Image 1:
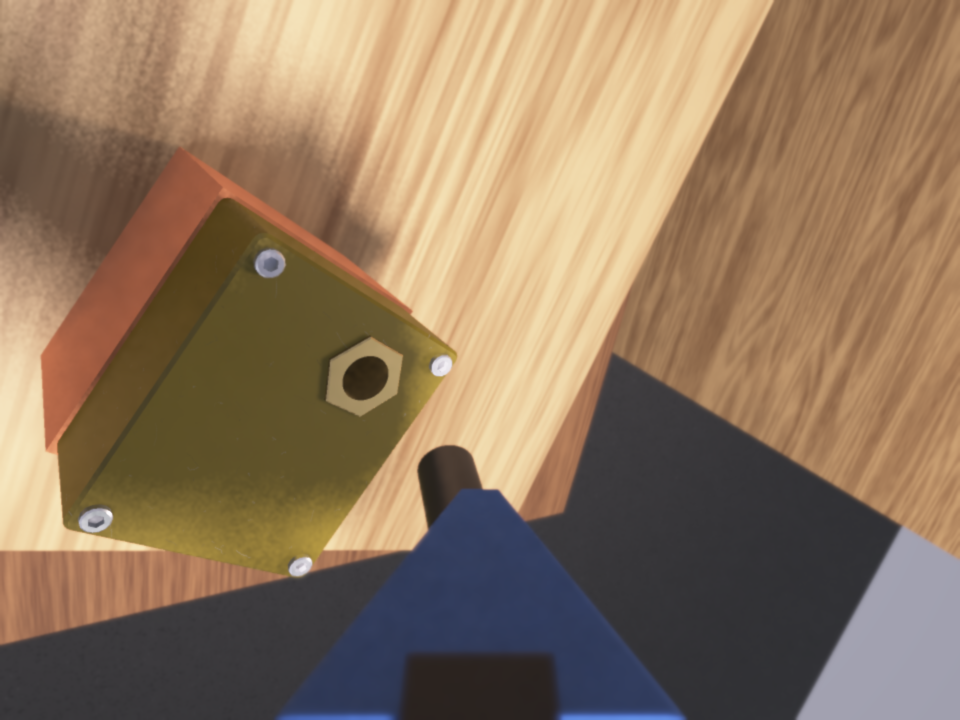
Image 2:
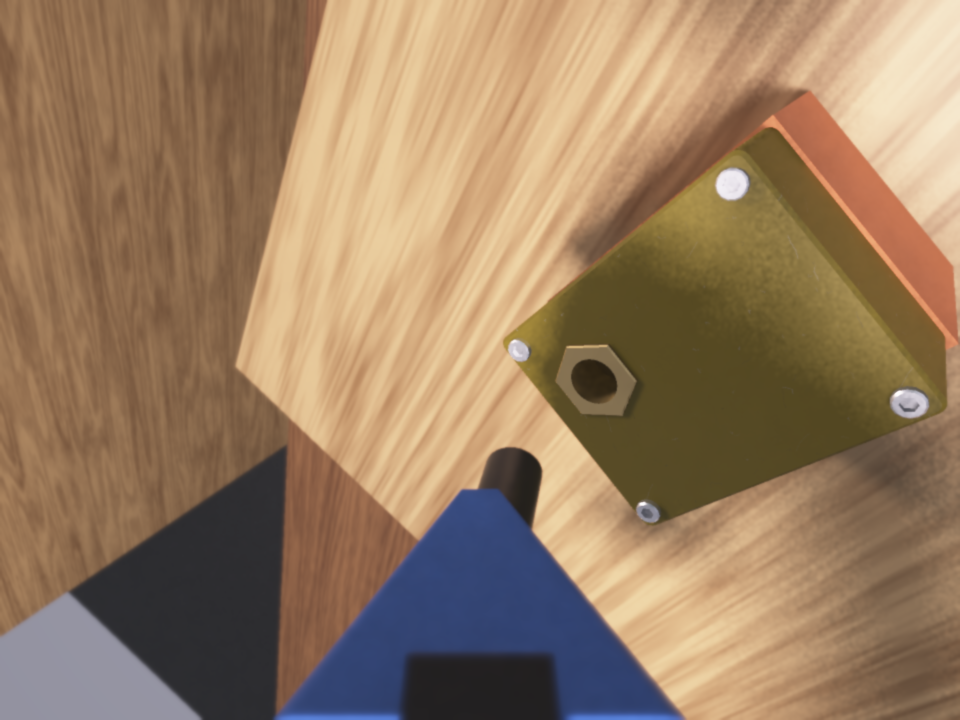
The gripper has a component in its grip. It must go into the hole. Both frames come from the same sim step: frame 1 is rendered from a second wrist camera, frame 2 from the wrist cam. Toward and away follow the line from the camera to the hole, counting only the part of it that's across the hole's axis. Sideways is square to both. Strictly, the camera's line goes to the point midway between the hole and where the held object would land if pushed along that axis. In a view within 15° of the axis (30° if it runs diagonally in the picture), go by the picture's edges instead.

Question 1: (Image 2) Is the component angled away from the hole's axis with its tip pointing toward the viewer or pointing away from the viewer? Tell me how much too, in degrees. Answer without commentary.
away, 11.0°
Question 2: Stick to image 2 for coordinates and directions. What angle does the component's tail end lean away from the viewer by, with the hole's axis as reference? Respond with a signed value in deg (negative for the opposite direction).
-11.0
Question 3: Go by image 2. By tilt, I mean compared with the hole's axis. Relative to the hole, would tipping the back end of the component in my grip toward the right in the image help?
No
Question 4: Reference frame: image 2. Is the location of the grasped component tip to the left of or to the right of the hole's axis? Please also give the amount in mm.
right, 0.2 mm
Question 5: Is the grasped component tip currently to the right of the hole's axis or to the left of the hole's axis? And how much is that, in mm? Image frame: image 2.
right, 0.2 mm
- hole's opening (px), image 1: [365, 378]
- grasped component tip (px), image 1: [446, 468]
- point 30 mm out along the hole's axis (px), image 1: [416, 434]
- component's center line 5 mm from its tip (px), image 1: [449, 483]
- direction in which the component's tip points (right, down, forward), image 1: [-0.20, -0.49, 0.85]
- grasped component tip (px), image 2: [513, 470]
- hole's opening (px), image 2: [593, 381]
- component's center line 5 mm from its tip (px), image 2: [510, 485]
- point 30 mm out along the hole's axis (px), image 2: [543, 437]
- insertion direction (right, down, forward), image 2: [0.53, -0.41, 0.74]
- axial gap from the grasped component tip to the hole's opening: 44.5 mm
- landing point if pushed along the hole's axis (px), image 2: [594, 382]
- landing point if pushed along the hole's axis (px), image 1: [365, 378]
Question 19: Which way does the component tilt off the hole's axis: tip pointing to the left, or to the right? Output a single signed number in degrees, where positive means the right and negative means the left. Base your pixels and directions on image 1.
17.6
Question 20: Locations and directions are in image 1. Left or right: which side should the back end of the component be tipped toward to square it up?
Right
